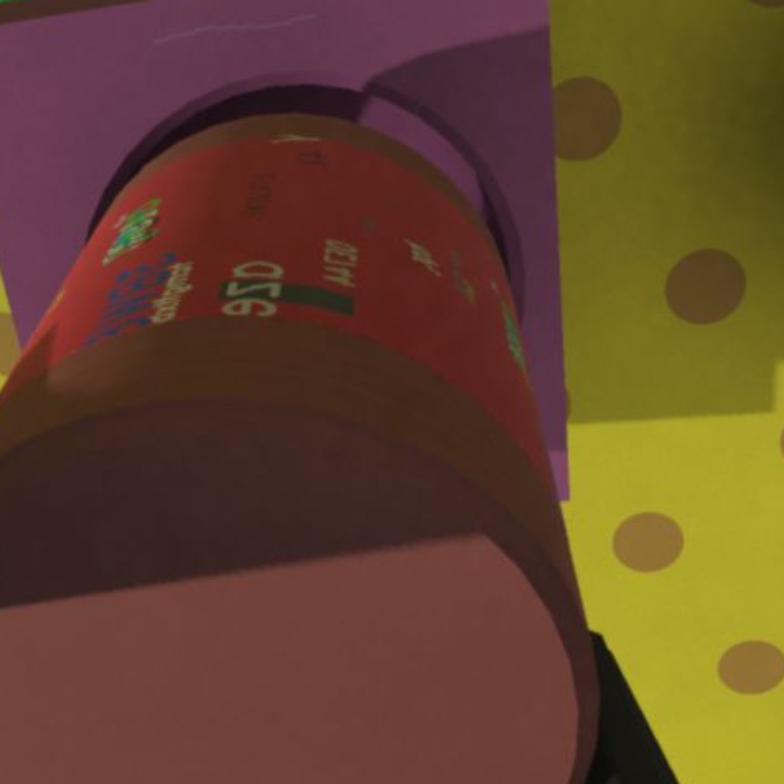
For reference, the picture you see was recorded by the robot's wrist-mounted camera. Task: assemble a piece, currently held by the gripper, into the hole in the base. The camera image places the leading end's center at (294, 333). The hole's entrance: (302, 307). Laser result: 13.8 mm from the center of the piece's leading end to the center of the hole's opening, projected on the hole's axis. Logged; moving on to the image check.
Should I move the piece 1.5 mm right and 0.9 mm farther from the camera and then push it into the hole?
No. Swing the piece's rear end 4 degrees right, pivoting on its leading end. Then make that move, and slide it straight in.
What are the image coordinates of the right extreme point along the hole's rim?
(511, 296)
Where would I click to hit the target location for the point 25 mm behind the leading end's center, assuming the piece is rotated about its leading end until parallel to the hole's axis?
(296, 402)
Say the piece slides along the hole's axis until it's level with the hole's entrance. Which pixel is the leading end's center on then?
(292, 302)
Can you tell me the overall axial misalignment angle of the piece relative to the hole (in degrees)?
5
